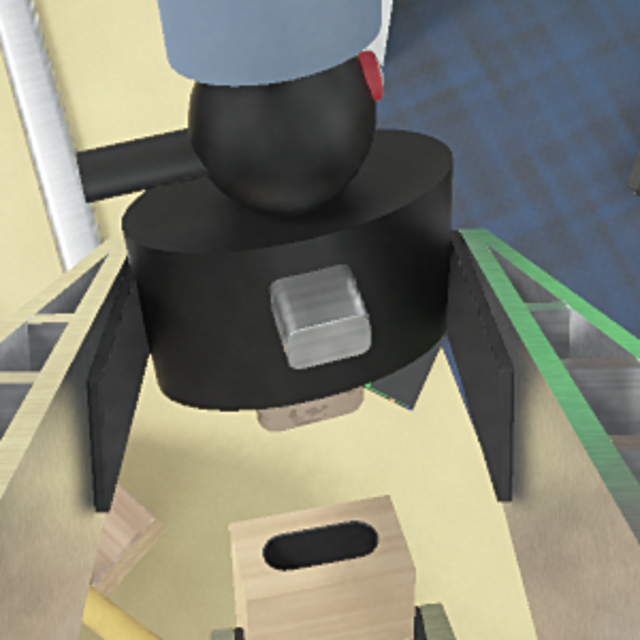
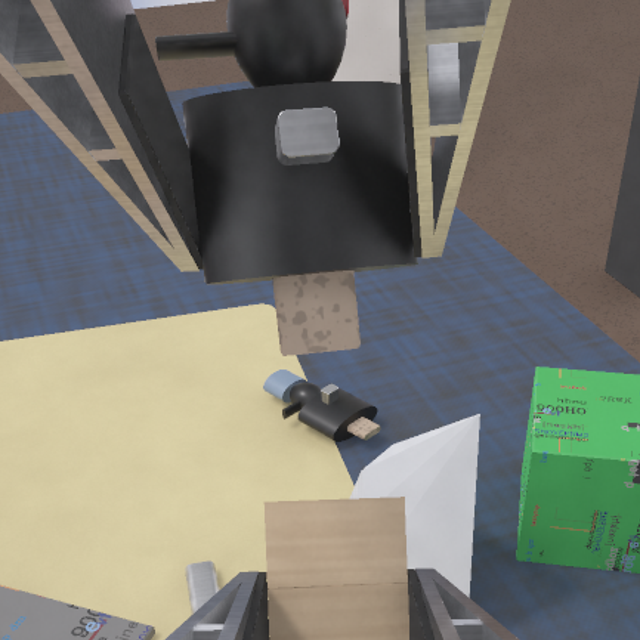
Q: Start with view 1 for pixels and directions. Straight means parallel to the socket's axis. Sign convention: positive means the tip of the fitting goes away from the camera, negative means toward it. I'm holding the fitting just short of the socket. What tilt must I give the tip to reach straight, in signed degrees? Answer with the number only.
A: -12

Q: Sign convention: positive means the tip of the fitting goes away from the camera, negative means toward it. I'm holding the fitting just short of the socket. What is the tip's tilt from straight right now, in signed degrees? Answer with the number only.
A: 12

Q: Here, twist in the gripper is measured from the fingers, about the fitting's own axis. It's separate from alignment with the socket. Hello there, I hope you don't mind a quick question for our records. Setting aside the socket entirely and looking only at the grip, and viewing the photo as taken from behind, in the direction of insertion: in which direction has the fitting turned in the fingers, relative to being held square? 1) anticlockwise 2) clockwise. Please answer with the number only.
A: 1

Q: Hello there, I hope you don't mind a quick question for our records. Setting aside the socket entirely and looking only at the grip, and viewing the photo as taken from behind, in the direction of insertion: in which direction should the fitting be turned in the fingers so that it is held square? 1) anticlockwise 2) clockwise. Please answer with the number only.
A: 2

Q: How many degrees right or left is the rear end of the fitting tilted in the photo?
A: 2° left.

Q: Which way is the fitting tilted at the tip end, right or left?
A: Right

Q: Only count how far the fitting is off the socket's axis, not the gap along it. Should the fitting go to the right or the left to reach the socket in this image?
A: The right

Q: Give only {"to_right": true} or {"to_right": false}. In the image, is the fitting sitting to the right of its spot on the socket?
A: {"to_right": false}
